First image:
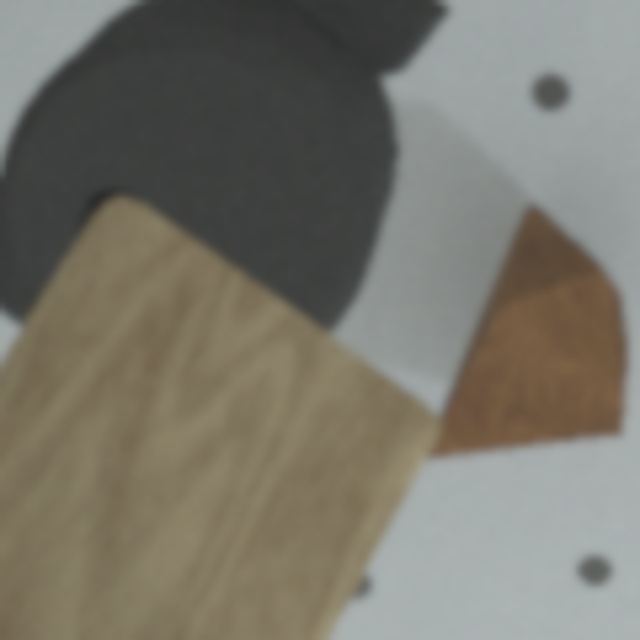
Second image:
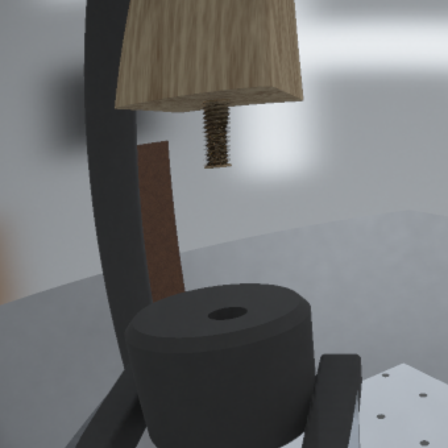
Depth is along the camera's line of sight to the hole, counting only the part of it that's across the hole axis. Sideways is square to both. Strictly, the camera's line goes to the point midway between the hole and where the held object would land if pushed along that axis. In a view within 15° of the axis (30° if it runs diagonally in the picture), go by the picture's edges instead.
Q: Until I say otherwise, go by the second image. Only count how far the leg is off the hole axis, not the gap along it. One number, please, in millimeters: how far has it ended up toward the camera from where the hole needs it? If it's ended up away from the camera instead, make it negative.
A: -15 mm
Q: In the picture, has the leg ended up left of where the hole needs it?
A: No
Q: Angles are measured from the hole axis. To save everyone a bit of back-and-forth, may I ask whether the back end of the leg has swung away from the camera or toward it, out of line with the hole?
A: Toward
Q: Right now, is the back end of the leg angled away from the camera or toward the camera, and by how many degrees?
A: Toward the camera, 2 degrees
